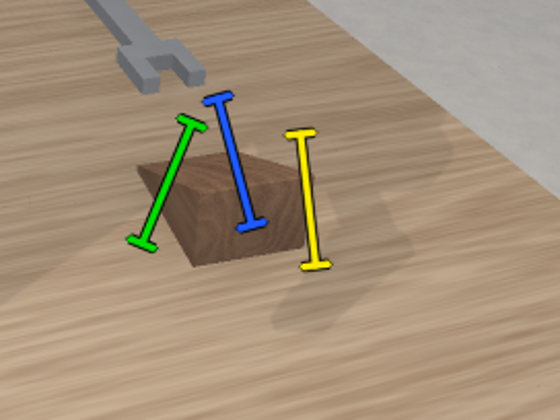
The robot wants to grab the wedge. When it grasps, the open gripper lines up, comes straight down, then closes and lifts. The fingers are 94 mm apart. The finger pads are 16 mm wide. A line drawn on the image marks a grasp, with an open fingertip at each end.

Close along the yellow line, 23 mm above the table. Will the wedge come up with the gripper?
No
